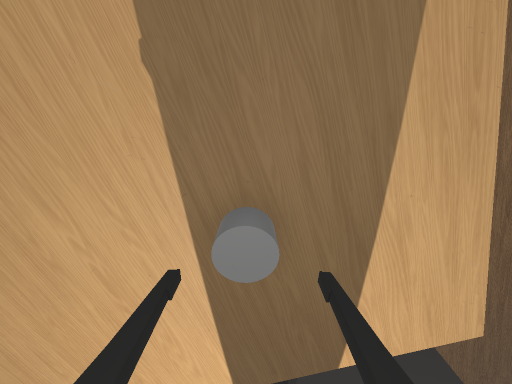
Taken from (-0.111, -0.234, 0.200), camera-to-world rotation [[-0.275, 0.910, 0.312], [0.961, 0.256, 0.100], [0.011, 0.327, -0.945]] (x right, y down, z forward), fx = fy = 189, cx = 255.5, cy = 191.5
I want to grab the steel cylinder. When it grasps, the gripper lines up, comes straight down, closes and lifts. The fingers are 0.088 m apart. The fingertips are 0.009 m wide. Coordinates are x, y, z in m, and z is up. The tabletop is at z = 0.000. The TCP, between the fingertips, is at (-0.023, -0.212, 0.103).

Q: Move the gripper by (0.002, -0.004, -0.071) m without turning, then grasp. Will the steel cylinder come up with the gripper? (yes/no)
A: no
